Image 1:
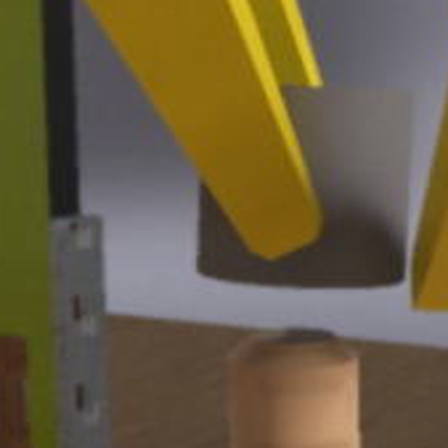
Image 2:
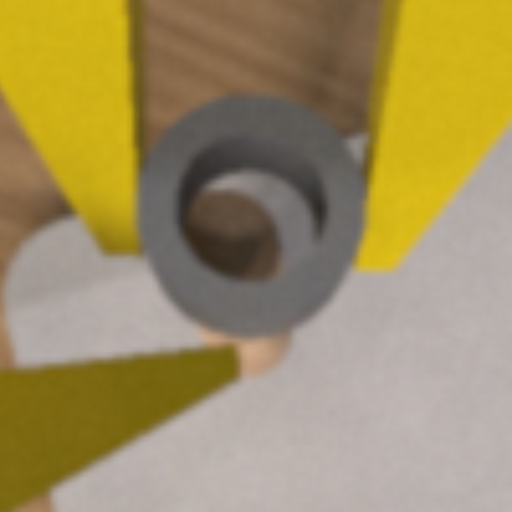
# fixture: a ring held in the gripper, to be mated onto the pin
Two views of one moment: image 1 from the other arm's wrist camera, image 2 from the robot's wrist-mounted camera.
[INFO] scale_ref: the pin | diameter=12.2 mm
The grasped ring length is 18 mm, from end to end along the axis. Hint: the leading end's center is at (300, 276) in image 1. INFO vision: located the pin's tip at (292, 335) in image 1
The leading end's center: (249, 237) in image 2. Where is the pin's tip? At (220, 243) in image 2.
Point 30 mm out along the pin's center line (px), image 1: (286, 15)
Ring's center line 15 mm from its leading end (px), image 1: (306, 120)
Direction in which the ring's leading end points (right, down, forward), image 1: [-0.04, 1.00, 0.09]
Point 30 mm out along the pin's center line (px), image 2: (197, 171)
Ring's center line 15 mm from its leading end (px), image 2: (250, 212)
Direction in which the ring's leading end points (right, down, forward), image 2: [-0.03, 0.17, 0.99]
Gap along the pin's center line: 5 mm
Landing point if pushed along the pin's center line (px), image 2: (251, 247)
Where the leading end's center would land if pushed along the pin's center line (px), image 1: (301, 329)
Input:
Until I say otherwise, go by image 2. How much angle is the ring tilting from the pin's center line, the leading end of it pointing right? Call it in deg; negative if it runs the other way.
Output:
-3
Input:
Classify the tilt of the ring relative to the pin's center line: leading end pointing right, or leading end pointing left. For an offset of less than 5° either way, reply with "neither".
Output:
neither
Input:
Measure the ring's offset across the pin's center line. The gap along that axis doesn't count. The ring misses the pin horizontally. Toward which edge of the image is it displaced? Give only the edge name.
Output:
right
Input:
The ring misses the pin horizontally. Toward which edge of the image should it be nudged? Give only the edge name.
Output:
left
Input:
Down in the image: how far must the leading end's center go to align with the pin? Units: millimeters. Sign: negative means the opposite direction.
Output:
0
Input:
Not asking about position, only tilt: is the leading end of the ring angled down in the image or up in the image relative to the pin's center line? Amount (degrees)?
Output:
Up, 3°
